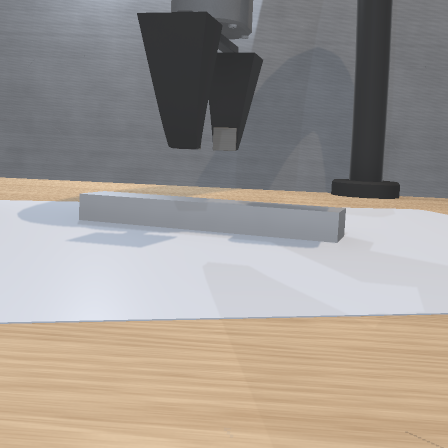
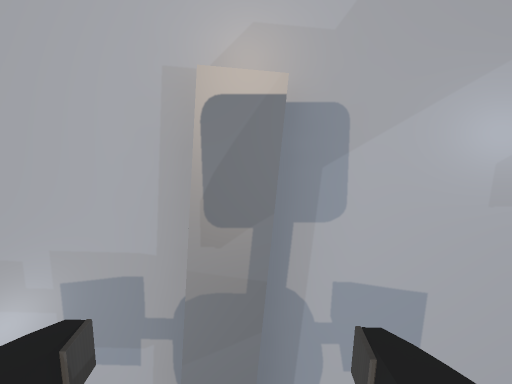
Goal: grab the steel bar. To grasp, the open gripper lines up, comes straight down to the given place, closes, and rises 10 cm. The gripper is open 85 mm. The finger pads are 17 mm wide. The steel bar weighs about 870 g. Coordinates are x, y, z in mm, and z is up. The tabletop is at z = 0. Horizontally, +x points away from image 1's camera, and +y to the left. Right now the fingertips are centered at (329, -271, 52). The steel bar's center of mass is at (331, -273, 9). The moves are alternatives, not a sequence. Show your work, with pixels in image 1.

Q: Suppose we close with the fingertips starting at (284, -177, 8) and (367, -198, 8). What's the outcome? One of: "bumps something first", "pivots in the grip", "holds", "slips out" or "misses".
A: Open fingertips: (44, 217) and (107, 205)
Their height above the table: 8 mm
Way in: a finger hits the steel bar at (100, 192).
Answer: bumps something first

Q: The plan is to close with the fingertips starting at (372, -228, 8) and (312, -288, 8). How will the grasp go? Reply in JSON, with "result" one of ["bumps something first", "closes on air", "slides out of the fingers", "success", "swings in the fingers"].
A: Open fingertips: (148, 206) and (230, 219)
Their height above the table: 8 mm
Way in: a finger hits the steel bar at (229, 205).
Answer: {"result": "bumps something first"}

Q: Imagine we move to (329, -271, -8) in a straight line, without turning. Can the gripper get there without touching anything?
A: Path of the gripper's tip: (207, 149) to (204, 238)
Height above the table: 52 mm to -8 mm
After 52 mm, a finger hits the table at (170, 235).
Answer: No.

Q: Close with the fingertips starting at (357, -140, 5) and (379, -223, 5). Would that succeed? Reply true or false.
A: Open fingertips: (24, 208) and (143, 210)
Their height above the table: 5 mm
Way in: clear.
The fingers overlap it by 13 mm from their tips.
They only catch its edge, so the first finger pushes it aside.
Answer: false

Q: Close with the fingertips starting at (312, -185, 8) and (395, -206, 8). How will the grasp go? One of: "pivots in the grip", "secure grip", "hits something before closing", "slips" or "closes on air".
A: Open fingertips: (70, 212) and (124, 202)
Their height above the table: 8 mm
Way in: clear.
The fingers overlap it by 10 mm from their tips.
Width at the pads: 34 mm
Once gripped, the pads press on it head-on.
Weight: about 870 g
Center of mass: (208, 214), 83 mm horizontally from the middle of where it's gripped
That's more twist than the pads can resist.
Answer: pivots in the grip

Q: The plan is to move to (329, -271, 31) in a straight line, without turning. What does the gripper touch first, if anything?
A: Path of the gripper's tip: (207, 149) to (206, 182)
Height above the table: 52 mm to 31 mm
Nothing is in the way.
Answer: Nothing

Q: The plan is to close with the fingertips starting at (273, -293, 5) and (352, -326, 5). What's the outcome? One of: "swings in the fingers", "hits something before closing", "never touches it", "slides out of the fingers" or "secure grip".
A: Open fingertips: (239, 233) and (283, 219)
Their height above the table: 5 mm
Way in: clear.
The fingers overlap it by 13 mm from their tips.
Width at the pads: 34 mm
Once gripped, the pads press on it head-on.
Weight: about 870 g
Center of mass: (208, 214), 40 mm horizontally from the middle of where it's gripped
That's more twist than the pads can resist.
Answer: swings in the fingers

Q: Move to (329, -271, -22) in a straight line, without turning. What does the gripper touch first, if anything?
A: Path of the gripper's tip: (207, 149) to (203, 259)
Height above the table: 52 mm to -22 mm
After 53 mm, a finger hits the table at (170, 236).
Answer: The table
